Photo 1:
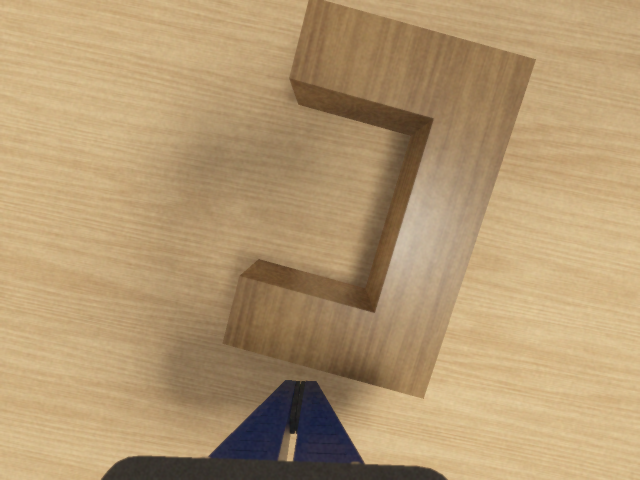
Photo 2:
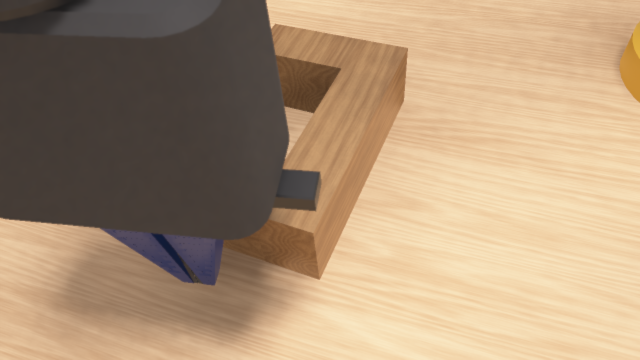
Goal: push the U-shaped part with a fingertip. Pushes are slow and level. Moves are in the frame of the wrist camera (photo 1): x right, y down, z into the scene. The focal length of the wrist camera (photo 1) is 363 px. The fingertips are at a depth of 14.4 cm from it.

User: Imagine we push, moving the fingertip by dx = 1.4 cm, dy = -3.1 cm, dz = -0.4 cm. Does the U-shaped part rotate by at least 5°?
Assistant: No
